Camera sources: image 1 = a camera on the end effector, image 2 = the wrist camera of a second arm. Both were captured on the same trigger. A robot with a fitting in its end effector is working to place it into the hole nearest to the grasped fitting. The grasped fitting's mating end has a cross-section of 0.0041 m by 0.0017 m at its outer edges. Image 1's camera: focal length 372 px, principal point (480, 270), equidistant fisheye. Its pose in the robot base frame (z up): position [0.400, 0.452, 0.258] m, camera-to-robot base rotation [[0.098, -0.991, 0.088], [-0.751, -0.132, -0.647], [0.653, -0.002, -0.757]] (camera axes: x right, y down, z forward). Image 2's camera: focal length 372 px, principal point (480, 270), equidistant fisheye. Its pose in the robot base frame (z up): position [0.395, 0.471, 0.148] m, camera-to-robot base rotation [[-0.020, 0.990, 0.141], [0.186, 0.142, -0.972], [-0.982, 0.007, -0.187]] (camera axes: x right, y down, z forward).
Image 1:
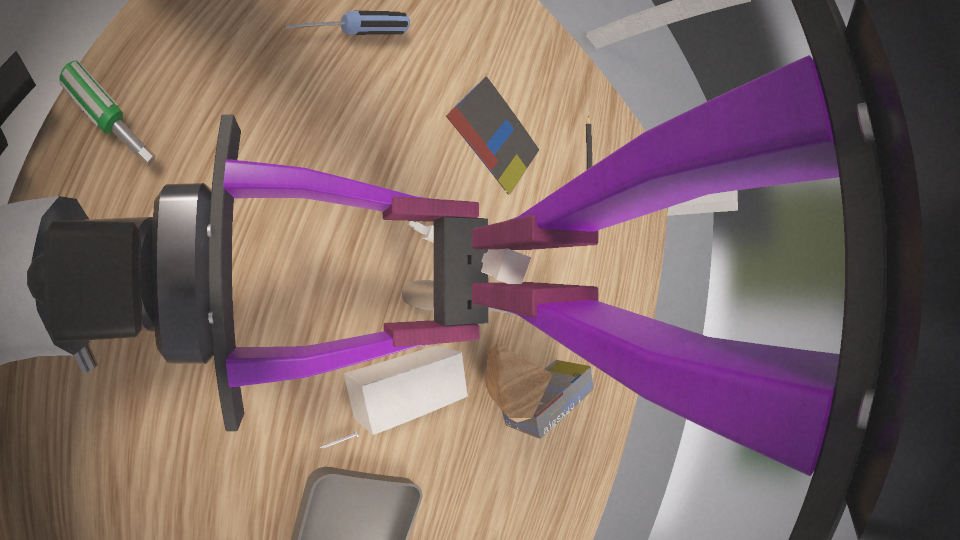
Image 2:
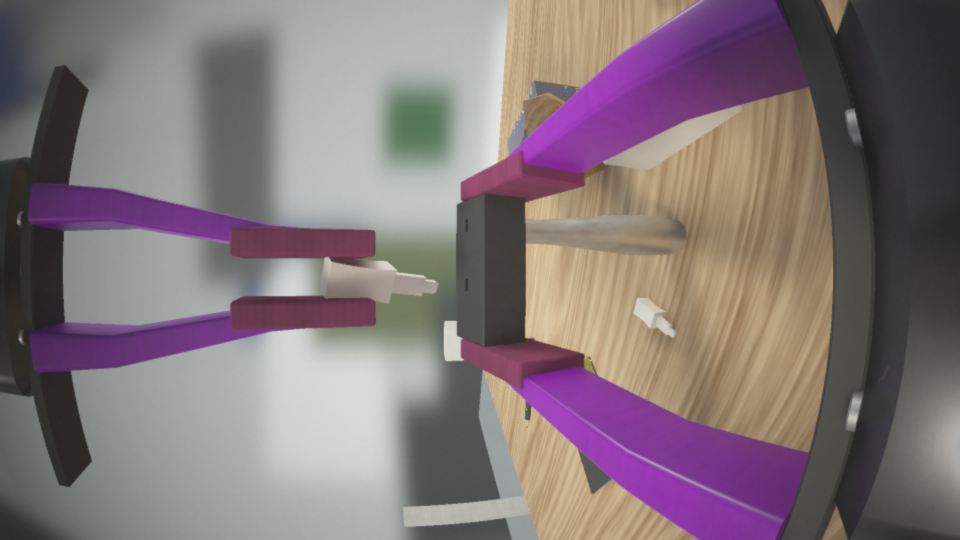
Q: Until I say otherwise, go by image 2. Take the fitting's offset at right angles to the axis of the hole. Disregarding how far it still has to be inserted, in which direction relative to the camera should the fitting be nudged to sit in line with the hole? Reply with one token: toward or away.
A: toward

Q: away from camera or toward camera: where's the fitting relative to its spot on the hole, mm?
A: away from camera, 3 mm

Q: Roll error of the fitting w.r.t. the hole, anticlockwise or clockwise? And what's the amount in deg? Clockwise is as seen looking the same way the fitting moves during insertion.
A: Unclear from this view: somewhere between 42.0° clockwise and 14.0° clockwise. A closer look or another angle would help.

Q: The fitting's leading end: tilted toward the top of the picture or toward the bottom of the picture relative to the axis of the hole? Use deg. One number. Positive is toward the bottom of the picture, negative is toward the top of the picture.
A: +6.0

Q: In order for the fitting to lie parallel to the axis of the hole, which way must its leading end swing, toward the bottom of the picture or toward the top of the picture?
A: up

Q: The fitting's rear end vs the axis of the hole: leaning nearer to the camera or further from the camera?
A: nearer

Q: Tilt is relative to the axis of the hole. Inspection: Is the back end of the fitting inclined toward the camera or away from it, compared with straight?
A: The back end is inclined 10.2° toward the camera.

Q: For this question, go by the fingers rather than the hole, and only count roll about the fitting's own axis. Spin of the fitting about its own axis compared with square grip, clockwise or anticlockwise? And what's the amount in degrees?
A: Unclear from this view: probably between 26.0° clockwise and 2.0° anticlockwise. I'd look again from closer, or from another side.
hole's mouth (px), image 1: (469, 259)
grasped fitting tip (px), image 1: (484, 257)
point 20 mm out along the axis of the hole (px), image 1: (488, 258)
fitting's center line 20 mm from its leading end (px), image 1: (498, 262)
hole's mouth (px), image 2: (466, 285)
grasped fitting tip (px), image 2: (436, 287)
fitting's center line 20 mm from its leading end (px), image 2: (381, 281)
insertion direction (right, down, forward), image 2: [0.89, 0.00, 0.46]
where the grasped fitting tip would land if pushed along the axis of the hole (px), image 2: (463, 286)
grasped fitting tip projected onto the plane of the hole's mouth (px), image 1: (474, 258)
